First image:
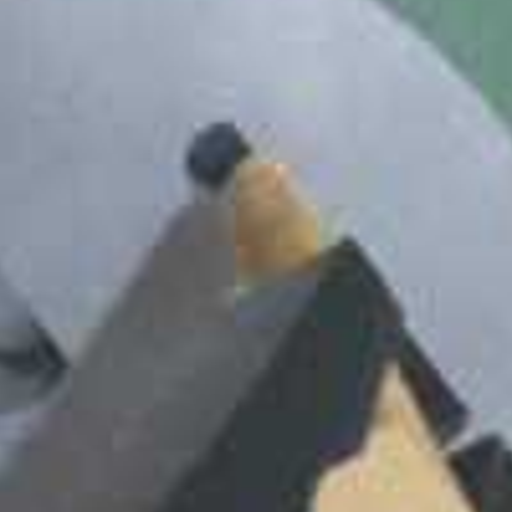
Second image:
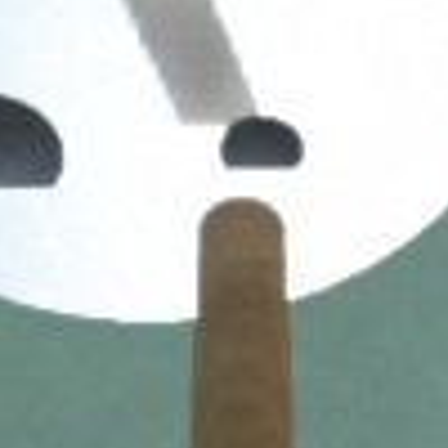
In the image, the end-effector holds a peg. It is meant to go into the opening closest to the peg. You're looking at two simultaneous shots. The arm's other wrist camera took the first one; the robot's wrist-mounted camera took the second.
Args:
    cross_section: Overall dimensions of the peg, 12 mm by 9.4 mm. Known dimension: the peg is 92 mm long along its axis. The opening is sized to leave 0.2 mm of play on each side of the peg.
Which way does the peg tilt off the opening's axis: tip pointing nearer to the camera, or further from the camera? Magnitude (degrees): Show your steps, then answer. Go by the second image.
If it were straight, the peg would be seen about 37° from end-on
It's seen about 37° from end-on
Its tail end leans 37 - 37 = 0°
So: 0°

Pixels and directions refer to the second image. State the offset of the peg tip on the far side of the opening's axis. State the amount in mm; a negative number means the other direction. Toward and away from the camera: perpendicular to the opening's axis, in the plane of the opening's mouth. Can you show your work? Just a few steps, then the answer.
The second image: tip at (241, 231), opening at (261, 150)
The first image: tip at (272, 201), opening at (230, 168)
Let g be the gap along the axis, d the offset away from the second image's camera, and s the offset to the right in the second image
s ≈ -2.8 mm
In the second image it looks 10.8 mm out along the axis: 0.56 g + 0.83 d + 0.01 s = 10.8
In the first image it looks 3.5 mm across the axis (right is positive): 0.95 d - 0.32 s = 3.5
Solving: g = 15.3 mm, d = 2.7 mm
So: +2.7

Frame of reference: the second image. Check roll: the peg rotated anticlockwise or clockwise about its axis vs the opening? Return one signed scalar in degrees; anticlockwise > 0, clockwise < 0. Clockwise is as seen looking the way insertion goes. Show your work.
Across its tip, its midline runs from (197, 231) to (286, 231)
Matched to the opening, that would run from (197, 231) to (286, 231)
So it's rolled about 0°
So: 0
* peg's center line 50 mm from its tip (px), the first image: (323, 327)
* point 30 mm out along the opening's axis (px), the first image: (249, 226)
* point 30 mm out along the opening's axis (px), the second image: (264, 284)
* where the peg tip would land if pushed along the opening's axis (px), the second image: (241, 166)
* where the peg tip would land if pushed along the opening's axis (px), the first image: (261, 173)

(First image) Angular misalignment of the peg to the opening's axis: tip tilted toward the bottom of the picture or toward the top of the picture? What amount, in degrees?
0°
